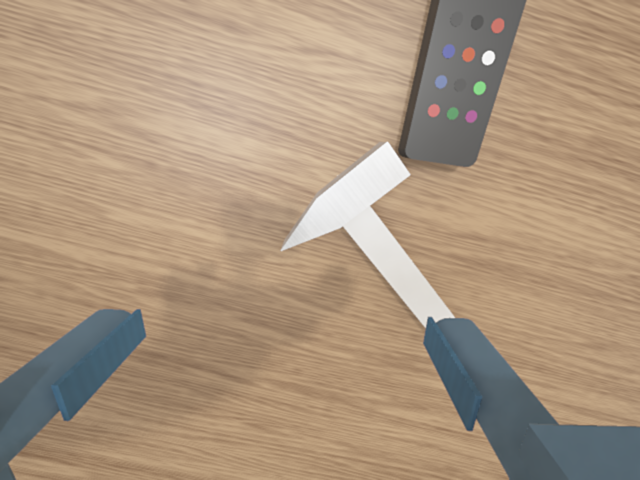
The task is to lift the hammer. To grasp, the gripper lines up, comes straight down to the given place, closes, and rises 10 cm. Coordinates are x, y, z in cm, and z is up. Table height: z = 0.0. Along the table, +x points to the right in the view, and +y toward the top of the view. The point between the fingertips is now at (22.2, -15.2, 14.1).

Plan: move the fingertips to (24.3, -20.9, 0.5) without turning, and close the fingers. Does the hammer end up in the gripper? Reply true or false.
false
